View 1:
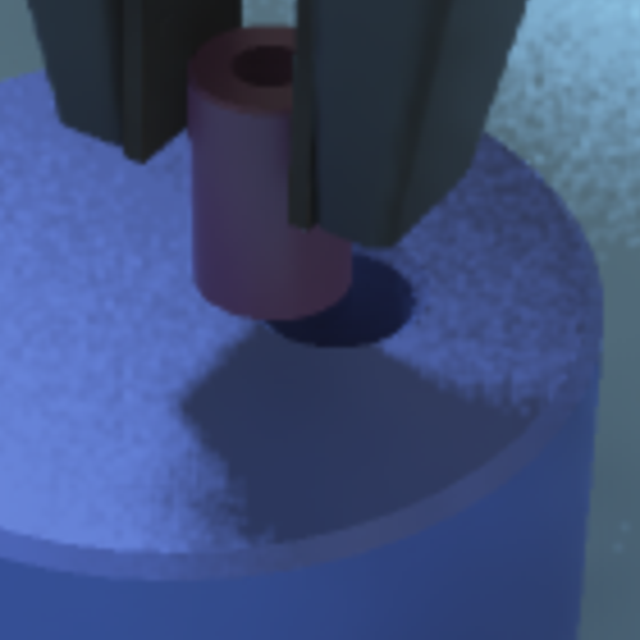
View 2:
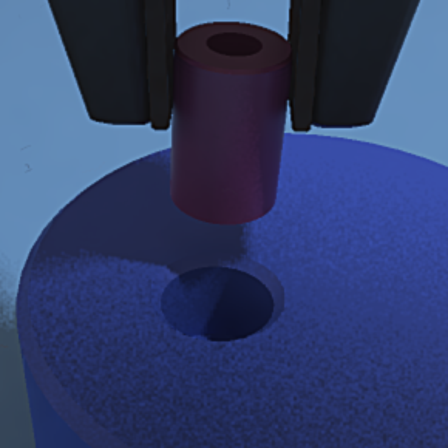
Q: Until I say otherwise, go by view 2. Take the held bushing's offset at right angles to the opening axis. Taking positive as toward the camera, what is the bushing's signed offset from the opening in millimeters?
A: -8.2 mm

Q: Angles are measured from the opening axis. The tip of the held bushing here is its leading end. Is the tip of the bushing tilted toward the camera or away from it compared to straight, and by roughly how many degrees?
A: Away from the camera, 2°

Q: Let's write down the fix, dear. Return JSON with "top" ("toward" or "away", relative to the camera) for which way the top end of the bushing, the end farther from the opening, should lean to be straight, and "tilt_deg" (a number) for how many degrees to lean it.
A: {"top": "away", "tilt_deg": 2}

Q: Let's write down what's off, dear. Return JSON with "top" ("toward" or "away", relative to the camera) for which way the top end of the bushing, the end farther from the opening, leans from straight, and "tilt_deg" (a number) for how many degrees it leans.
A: {"top": "toward", "tilt_deg": 2}
